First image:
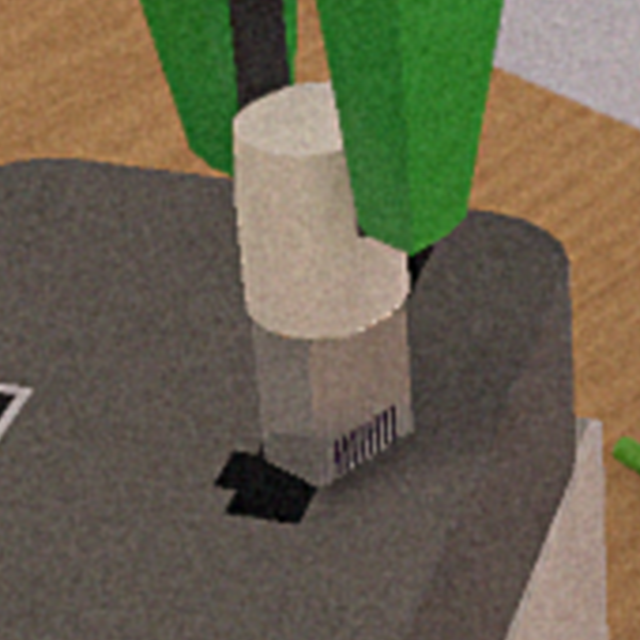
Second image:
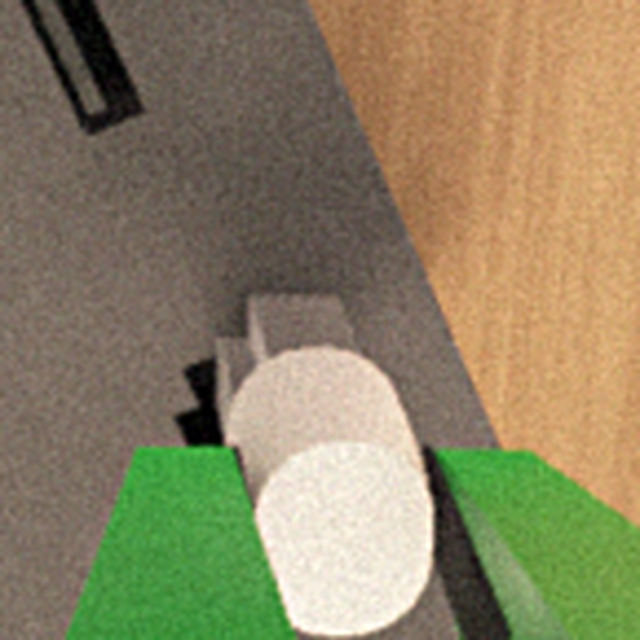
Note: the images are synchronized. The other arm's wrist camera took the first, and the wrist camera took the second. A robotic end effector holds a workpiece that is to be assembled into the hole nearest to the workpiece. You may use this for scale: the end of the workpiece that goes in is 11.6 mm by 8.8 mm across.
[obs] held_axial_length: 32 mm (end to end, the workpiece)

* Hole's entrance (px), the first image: (283, 477)
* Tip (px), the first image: (339, 447)
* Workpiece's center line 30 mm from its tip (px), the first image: (316, 142)
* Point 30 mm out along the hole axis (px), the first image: (246, 185)
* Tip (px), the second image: (291, 367)
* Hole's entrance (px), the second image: (253, 415)
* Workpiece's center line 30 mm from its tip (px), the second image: (338, 526)
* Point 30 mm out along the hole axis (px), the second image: (305, 605)
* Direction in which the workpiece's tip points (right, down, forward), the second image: [-0.04, -0.28, 0.96]
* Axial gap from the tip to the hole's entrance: 1.6 mm
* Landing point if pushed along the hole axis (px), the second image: (288, 359)
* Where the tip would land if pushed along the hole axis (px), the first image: (341, 461)
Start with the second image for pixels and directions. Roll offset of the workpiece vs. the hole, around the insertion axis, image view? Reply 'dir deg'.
cw 25
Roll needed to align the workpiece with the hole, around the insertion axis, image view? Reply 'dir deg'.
ccw 25
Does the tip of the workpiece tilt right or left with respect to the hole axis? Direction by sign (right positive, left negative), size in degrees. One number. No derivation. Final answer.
0
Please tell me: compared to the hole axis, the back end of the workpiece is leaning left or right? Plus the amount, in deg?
0°
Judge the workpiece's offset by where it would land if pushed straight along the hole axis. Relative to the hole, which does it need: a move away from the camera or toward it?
away
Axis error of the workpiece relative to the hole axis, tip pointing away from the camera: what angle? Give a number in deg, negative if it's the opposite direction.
4
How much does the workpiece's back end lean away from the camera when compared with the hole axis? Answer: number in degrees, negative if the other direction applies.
-4
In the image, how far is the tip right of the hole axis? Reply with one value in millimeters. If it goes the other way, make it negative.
3.8
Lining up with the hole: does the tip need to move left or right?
Left
